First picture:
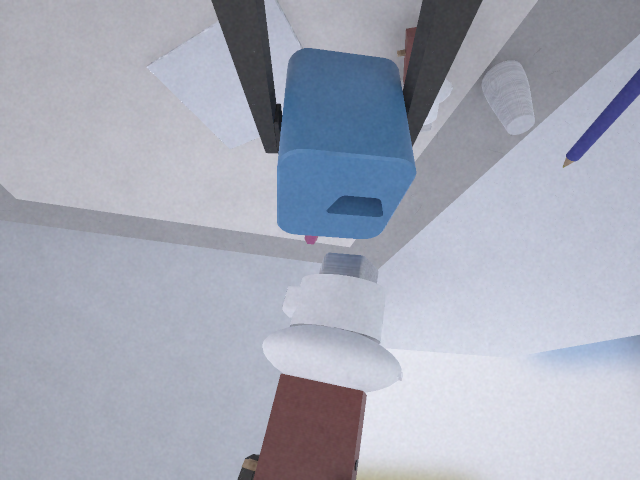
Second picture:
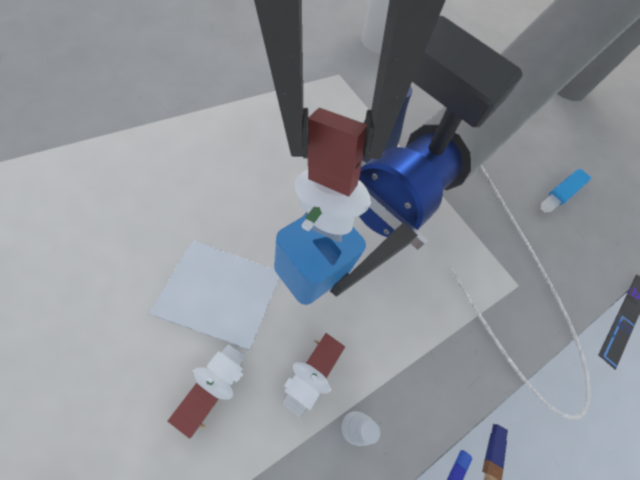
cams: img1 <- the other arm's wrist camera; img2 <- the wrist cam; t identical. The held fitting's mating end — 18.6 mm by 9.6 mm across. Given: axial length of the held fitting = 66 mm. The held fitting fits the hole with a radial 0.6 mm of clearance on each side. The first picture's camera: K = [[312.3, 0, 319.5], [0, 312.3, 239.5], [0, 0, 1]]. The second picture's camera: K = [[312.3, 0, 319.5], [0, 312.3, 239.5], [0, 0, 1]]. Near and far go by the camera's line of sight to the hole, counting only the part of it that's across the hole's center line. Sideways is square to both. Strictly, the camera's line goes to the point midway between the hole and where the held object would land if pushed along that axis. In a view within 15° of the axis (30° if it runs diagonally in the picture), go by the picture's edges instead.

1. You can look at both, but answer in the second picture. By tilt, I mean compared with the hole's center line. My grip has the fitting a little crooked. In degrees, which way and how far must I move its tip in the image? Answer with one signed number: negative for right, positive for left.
10.0°
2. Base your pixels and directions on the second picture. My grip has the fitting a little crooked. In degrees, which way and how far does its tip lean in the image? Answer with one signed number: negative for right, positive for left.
-10.0°
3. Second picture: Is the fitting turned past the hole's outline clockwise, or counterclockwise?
counterclockwise
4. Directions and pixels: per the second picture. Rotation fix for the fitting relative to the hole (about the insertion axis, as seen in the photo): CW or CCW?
CW
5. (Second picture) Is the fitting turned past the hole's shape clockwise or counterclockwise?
counterclockwise
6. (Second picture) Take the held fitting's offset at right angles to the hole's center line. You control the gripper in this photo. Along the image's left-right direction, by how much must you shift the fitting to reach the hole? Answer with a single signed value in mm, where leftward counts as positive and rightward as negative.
-3.9 mm
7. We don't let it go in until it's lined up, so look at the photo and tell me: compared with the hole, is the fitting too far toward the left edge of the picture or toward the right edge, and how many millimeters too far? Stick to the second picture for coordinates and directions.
Toward the left edge, 3.9 mm
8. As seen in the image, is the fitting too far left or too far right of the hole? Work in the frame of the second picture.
Too far left
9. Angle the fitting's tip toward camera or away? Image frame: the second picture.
away
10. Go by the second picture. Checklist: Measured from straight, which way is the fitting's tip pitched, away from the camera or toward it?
The tip is pitched 5.6° toward the camera.
